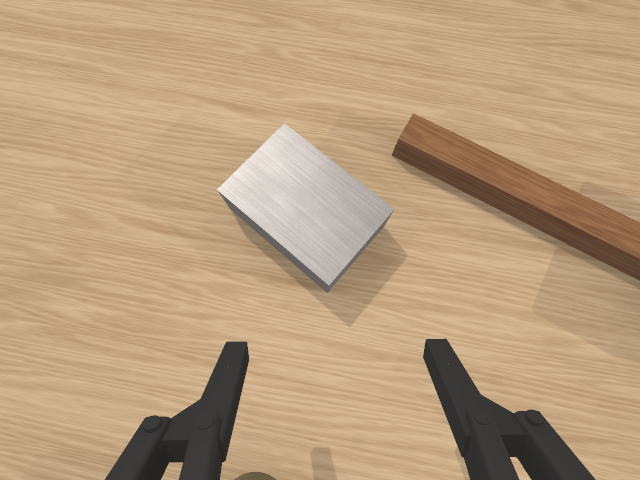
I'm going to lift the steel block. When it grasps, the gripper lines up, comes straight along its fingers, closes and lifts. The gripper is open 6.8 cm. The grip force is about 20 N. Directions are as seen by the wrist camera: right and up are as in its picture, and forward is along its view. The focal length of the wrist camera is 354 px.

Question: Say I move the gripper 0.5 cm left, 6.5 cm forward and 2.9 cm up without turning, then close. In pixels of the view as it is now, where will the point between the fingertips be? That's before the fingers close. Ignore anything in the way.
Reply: (323, 264)

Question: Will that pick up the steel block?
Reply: No

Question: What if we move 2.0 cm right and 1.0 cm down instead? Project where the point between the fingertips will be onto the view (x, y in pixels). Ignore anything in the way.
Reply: (389, 376)

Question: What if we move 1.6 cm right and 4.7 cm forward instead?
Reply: (363, 321)

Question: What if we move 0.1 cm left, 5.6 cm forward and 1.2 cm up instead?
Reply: (329, 295)

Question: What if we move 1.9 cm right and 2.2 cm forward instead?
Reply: (376, 334)

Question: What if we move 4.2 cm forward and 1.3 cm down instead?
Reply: (332, 350)

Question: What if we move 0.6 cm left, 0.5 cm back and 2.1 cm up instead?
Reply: (321, 297)

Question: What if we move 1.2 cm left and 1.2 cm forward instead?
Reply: (307, 339)

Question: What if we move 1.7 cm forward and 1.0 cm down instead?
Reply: (334, 361)
